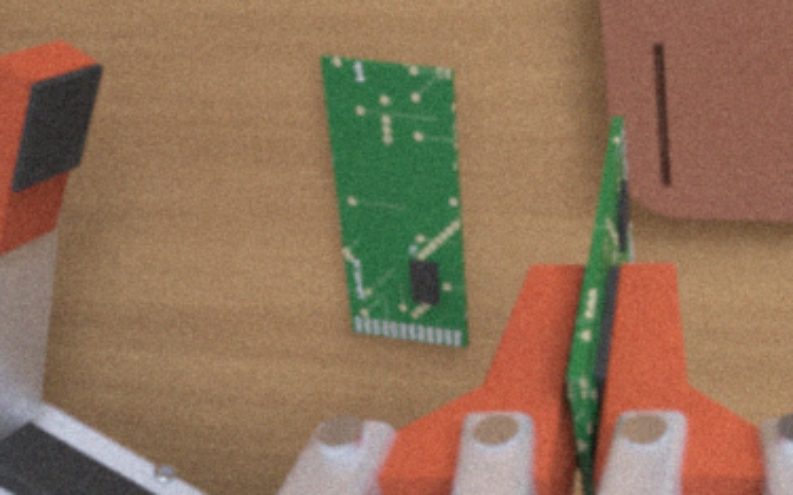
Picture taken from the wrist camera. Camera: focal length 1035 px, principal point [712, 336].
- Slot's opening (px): [662, 117]
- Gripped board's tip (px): [623, 192]
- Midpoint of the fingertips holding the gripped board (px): [606, 312]
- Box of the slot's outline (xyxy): [652, 42, 671, 187]
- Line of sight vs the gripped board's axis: 30 degrees
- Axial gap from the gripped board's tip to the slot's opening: 30 mm
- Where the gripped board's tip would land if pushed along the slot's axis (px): [663, 134]
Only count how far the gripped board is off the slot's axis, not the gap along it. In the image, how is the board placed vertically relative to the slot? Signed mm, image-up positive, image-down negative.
-3 mm
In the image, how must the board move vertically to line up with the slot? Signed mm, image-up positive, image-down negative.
+3 mm
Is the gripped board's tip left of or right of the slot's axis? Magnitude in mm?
0 mm
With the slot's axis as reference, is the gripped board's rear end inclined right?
Yes
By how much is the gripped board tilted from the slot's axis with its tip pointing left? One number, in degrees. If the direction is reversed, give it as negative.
9
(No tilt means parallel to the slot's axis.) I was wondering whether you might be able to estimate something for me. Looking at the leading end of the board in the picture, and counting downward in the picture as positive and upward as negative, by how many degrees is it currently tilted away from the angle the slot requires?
-10°
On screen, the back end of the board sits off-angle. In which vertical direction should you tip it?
Up
